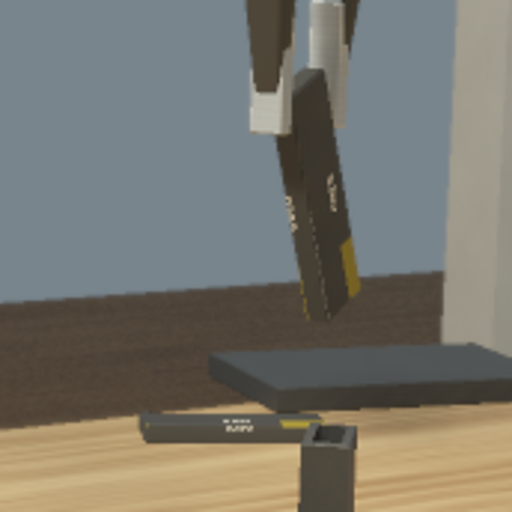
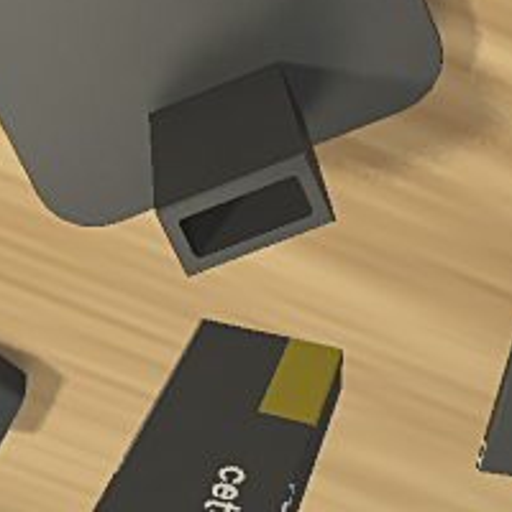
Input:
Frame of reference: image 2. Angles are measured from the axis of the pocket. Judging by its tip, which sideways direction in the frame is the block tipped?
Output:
Right
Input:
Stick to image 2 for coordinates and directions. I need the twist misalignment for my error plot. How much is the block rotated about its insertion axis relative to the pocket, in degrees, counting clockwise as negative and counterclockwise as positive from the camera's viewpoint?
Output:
-24°
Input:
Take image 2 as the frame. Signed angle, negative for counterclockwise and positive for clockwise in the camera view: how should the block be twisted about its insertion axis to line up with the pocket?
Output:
-24°
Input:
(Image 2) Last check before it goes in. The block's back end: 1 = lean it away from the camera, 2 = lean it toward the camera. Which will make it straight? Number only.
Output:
1
